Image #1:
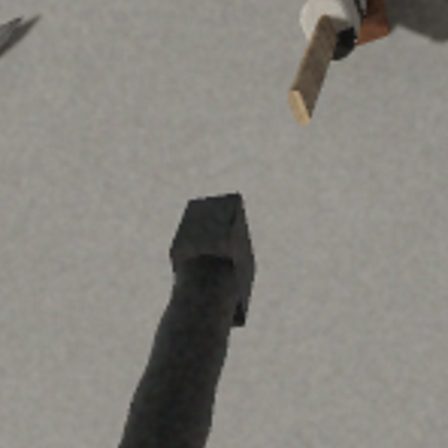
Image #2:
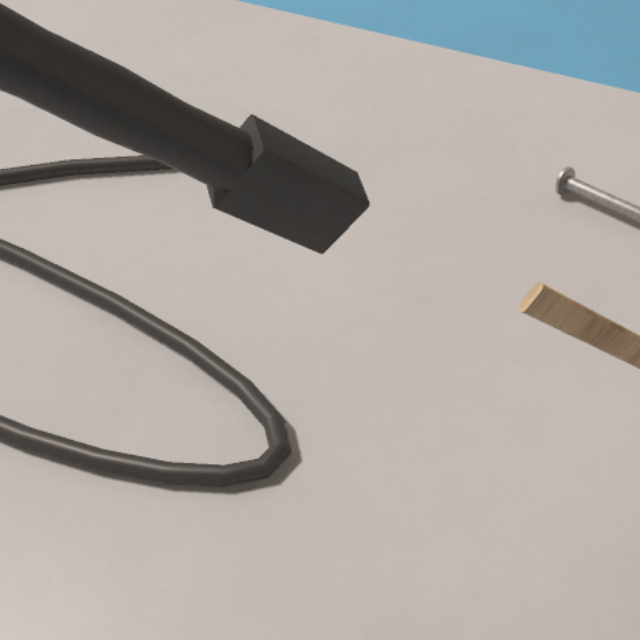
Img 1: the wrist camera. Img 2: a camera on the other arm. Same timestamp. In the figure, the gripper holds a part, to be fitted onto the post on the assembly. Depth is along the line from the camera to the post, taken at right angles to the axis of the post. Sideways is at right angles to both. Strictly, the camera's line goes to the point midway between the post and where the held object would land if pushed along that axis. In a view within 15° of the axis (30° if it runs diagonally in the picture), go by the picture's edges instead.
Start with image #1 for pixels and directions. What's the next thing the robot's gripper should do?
Swing the part's tail end 2.7 degrees to the left and 4.5 degrees further from the camera, pivoting on its leading end. Roll it 11.3 degrees anticlockwise, as seen from its tail end. Move the part 3.1 mm to the right and 8.6 mm nearer to the camera. Then push it straight on.
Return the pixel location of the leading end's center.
x=222, y=235
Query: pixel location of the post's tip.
x=298, y=108
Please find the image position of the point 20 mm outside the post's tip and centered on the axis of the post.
x=280, y=157
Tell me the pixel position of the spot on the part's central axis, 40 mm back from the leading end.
x=178, y=388
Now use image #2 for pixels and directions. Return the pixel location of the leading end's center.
x=340, y=213
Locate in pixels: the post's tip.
x=530, y=297
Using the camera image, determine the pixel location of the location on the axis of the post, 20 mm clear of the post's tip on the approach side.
x=432, y=247
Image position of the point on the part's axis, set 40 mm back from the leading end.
x=10, y=52
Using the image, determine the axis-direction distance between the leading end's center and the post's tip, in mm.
29.2 mm
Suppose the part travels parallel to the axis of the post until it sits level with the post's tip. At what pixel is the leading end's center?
x=491, y=288
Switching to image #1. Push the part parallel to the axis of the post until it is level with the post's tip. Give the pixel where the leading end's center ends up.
x=257, y=152
